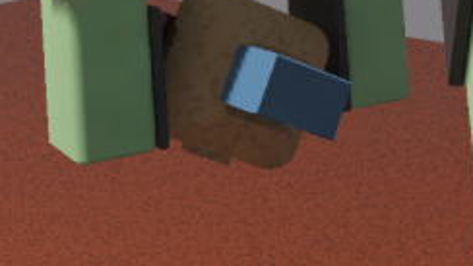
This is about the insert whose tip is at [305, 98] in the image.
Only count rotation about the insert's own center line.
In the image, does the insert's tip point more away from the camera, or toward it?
toward

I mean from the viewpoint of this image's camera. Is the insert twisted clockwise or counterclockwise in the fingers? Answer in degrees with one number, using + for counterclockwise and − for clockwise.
-27
